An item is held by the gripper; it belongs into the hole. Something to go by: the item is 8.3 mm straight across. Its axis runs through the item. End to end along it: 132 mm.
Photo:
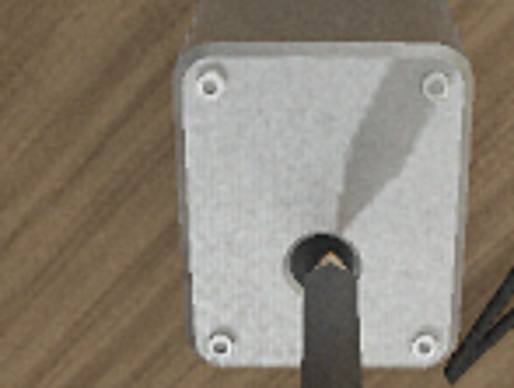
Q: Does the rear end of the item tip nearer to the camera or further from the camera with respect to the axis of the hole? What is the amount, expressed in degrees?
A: 0°
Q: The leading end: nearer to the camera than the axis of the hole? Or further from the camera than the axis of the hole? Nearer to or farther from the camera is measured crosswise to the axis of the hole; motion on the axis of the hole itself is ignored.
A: nearer
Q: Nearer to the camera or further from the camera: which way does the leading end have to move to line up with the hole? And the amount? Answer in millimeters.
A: 3.1 mm further
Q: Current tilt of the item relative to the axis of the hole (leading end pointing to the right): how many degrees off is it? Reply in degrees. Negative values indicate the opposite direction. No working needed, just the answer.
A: 0
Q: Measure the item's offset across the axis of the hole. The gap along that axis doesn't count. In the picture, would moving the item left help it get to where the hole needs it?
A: Yes
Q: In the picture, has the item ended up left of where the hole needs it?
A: No
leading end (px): (330, 254)
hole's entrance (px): (322, 267)
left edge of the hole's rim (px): (289, 267)
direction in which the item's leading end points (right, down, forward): [-0.01, -0.53, 0.85]
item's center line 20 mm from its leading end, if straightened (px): (330, 322)
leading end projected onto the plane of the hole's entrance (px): (330, 248)
